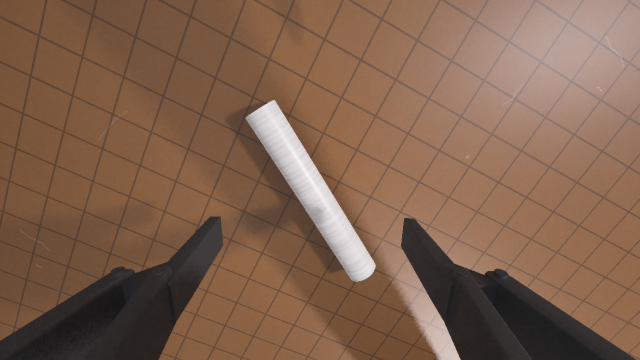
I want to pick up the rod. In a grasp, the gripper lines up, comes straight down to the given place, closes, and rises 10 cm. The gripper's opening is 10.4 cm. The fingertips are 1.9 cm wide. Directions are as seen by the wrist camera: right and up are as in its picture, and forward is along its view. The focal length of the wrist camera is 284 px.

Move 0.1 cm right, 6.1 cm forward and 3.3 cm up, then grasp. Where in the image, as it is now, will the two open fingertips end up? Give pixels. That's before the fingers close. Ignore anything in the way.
(250, 175) and (381, 176)

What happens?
It's held firmly, and lifts cleanly.
